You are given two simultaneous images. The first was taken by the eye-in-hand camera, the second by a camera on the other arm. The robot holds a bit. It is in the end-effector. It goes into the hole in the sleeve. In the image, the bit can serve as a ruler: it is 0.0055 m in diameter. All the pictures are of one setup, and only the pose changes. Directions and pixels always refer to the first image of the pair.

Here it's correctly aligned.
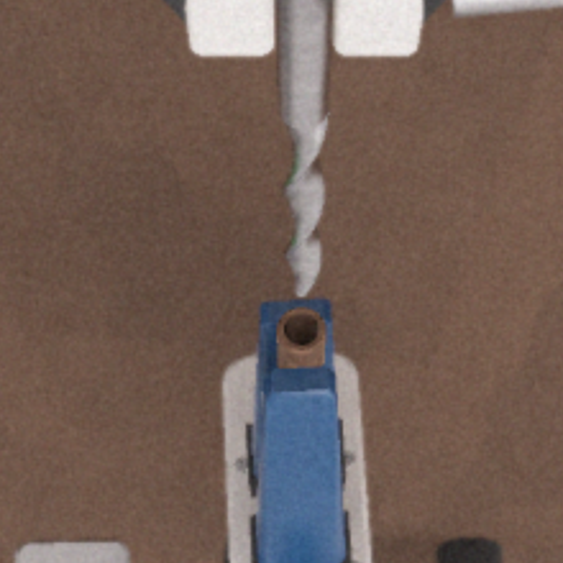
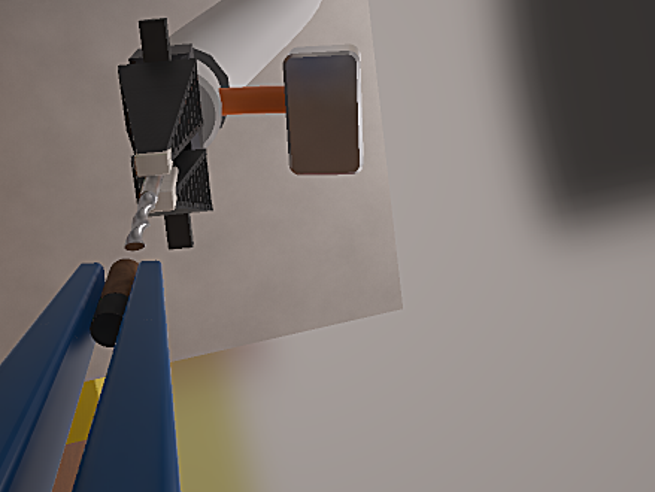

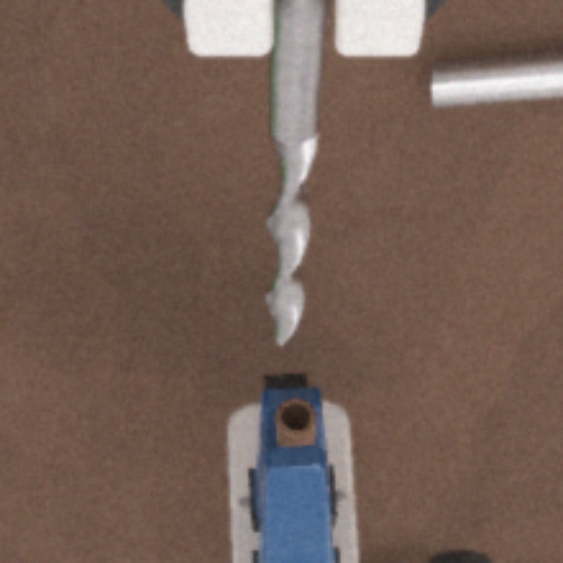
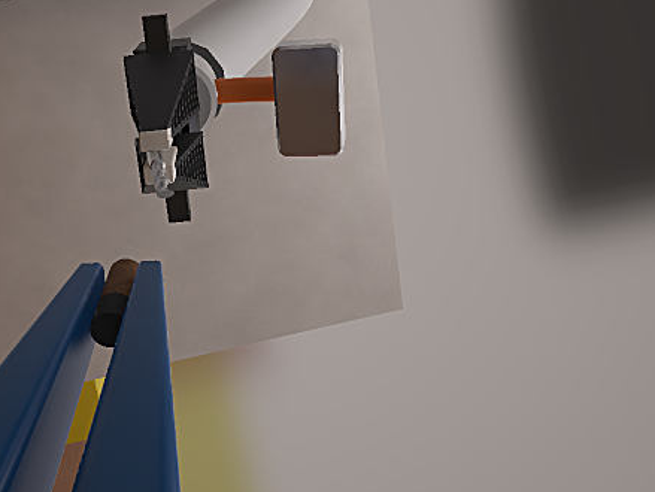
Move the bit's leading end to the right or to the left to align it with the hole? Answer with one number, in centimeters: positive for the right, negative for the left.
0.19
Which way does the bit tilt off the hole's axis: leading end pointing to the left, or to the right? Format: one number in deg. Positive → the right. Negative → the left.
-3.2
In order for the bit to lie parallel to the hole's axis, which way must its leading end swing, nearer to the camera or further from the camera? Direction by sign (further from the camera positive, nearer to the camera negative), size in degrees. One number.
9.8
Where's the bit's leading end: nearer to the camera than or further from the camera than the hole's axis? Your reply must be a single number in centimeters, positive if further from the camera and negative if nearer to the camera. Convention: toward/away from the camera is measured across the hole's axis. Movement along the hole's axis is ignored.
-0.57
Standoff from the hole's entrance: 4.79 cm

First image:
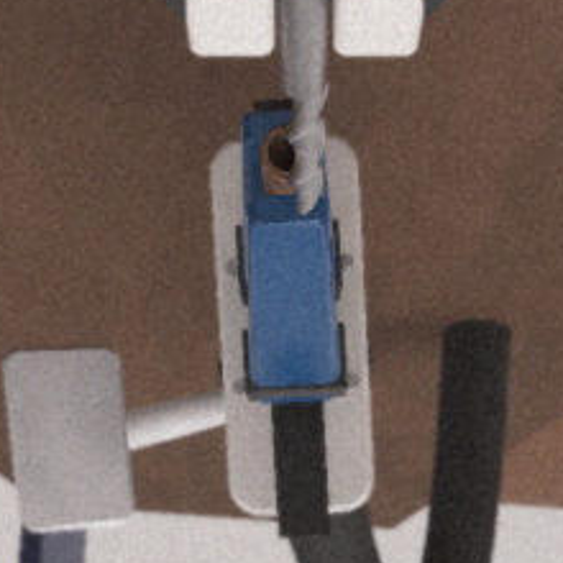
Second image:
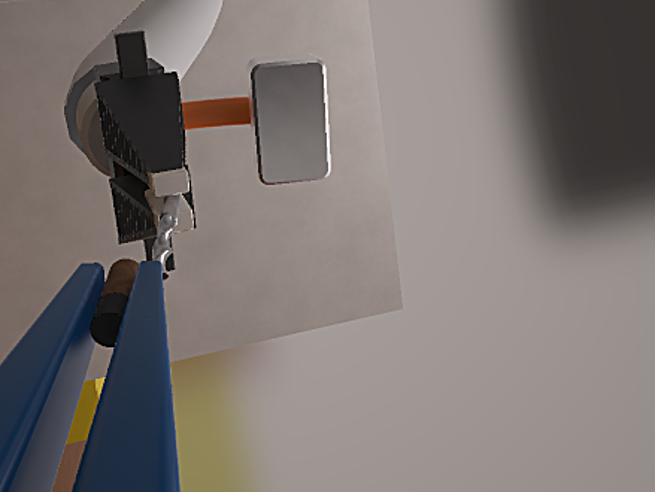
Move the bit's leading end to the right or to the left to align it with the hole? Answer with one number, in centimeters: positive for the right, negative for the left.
-0.24
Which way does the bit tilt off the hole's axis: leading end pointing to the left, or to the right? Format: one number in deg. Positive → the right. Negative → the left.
0.0
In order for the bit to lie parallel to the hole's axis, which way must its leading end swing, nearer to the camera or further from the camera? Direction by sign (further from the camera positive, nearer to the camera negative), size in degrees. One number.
0.0
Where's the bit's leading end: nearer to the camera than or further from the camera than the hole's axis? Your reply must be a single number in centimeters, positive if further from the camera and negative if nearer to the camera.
-0.72
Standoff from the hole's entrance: 0.16 cm

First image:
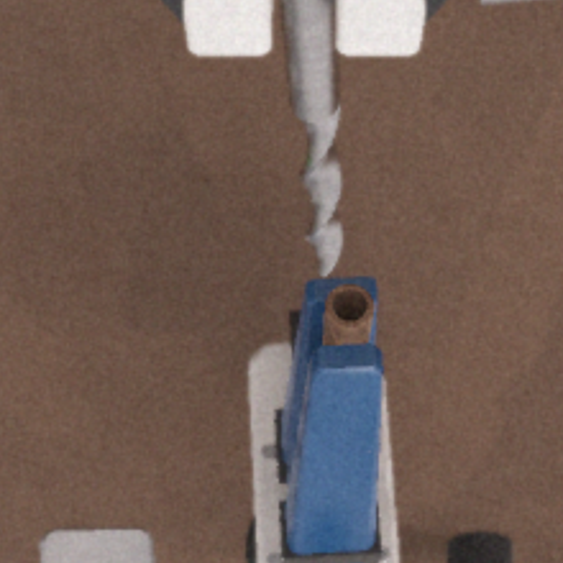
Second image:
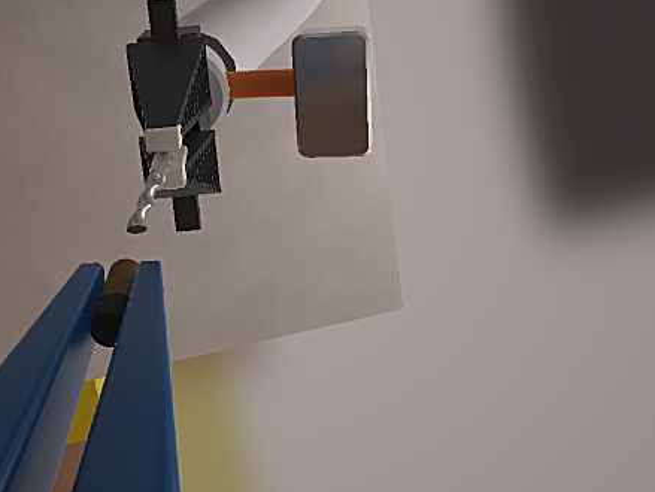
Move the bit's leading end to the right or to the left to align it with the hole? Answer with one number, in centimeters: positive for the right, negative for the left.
0.45
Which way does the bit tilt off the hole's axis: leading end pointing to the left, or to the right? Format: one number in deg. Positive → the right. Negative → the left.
3.2
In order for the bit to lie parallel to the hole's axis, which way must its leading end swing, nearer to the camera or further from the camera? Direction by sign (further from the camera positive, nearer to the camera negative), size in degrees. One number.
-4.1
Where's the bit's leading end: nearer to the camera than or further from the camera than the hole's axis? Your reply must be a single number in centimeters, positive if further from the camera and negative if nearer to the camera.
-0.15
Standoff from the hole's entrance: 1.54 cm

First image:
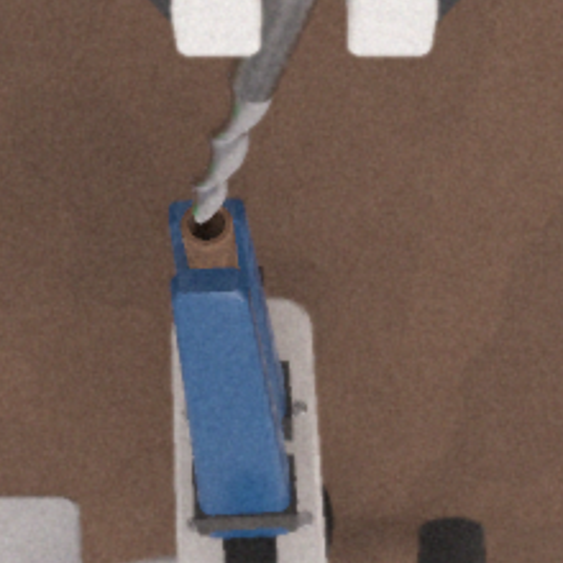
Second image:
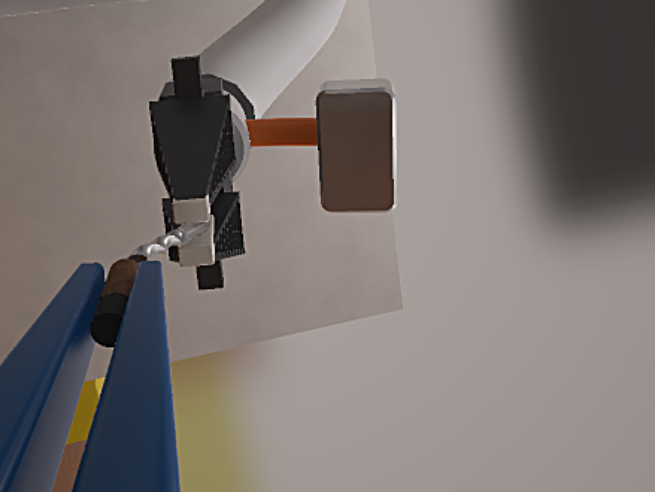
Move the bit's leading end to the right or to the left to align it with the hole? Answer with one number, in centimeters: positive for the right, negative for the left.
0.04
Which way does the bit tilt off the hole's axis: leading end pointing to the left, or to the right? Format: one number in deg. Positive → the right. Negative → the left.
-13.3
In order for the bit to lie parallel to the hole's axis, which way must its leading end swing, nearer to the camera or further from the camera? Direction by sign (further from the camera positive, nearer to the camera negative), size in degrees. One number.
-15.6
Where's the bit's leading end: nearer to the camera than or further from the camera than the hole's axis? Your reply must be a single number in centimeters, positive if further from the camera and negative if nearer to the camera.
-0.16
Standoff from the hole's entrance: 0.71 cm
